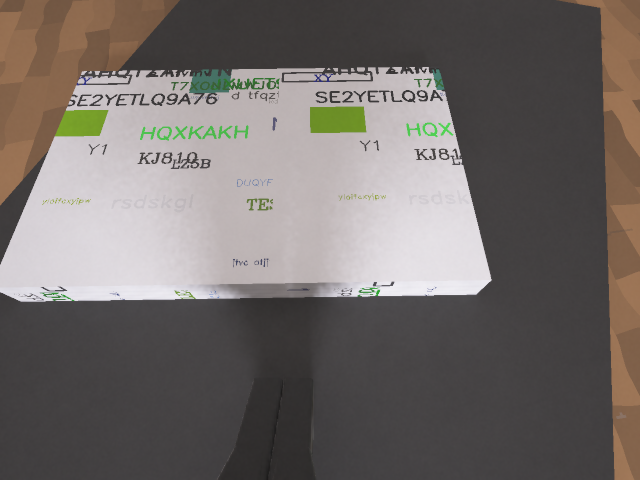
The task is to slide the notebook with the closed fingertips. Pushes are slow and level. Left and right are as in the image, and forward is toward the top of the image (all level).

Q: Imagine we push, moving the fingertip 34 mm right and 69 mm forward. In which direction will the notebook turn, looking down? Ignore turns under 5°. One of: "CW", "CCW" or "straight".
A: CCW
